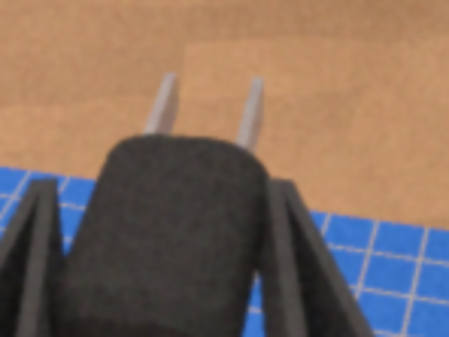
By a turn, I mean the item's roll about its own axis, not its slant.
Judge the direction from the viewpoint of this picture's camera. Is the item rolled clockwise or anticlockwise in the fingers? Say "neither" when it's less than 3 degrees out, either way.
Anticlockwise

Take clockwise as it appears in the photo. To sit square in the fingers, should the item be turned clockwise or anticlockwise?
Clockwise

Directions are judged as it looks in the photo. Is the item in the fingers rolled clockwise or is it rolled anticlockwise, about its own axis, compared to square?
Anticlockwise
